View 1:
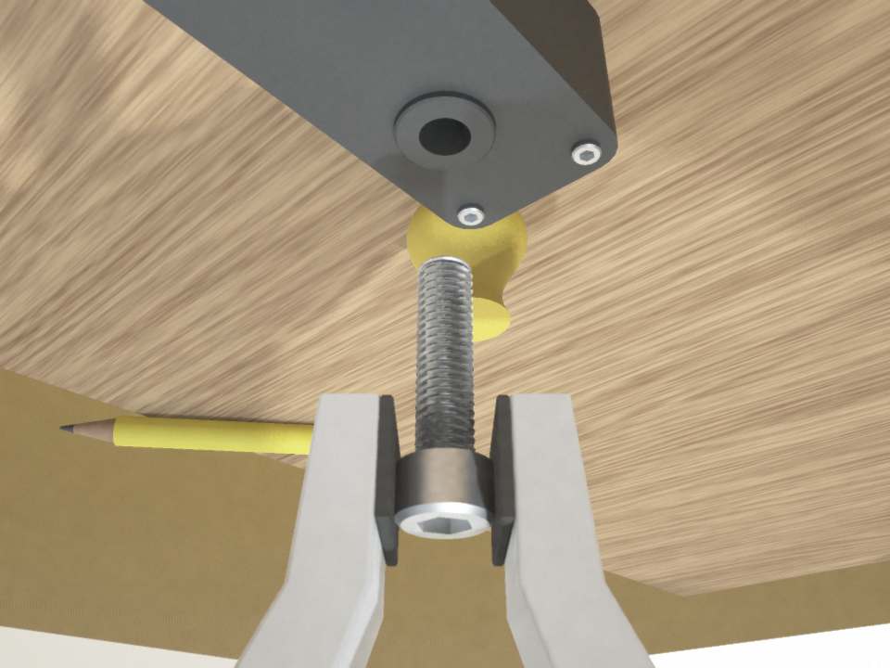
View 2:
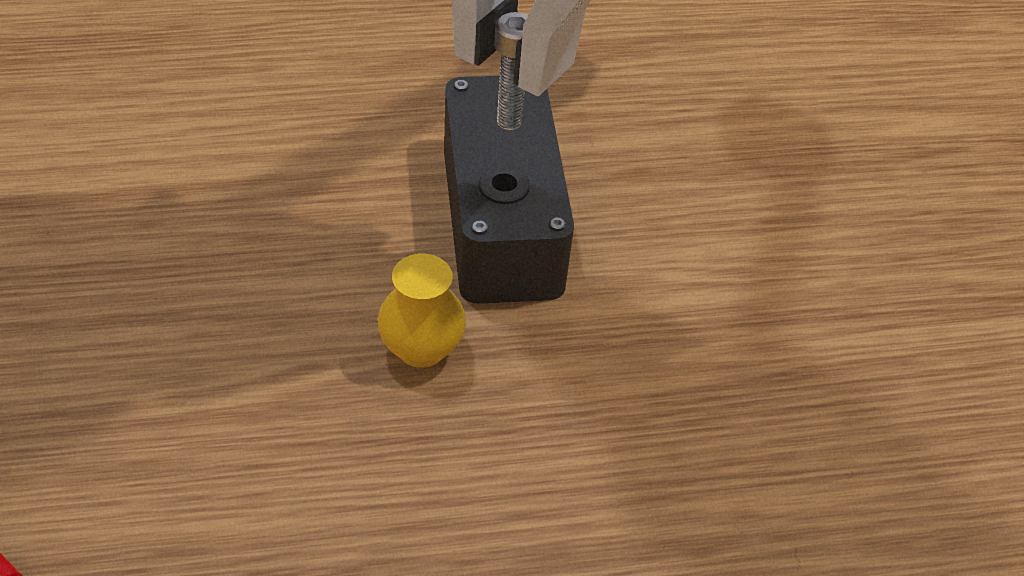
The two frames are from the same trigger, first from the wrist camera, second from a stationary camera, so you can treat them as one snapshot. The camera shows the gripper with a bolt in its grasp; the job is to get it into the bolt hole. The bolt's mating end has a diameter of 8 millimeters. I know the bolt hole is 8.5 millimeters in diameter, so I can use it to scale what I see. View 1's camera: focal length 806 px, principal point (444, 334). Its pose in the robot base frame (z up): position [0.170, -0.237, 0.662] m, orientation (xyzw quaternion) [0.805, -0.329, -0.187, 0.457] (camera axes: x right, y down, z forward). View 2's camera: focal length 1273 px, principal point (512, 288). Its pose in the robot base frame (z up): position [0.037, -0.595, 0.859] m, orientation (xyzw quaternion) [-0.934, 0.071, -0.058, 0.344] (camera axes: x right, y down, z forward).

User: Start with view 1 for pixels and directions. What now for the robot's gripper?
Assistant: It's lined up and straight, so push it straight in.
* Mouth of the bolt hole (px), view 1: (444, 137)
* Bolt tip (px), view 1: (445, 270)
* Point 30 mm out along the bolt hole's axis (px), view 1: (444, 291)
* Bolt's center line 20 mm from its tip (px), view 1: (445, 394)
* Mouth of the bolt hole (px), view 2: (504, 182)
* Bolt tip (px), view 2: (509, 122)
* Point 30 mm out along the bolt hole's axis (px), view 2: (509, 112)
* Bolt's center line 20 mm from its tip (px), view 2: (513, 71)
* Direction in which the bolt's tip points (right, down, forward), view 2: [-0.06, 0.65, 0.76]
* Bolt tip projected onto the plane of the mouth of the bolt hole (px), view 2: (504, 182)
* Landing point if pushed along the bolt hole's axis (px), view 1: (445, 137)
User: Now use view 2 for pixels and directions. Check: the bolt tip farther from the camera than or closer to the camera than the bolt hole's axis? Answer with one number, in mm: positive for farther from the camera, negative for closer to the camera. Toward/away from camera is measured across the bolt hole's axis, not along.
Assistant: 0
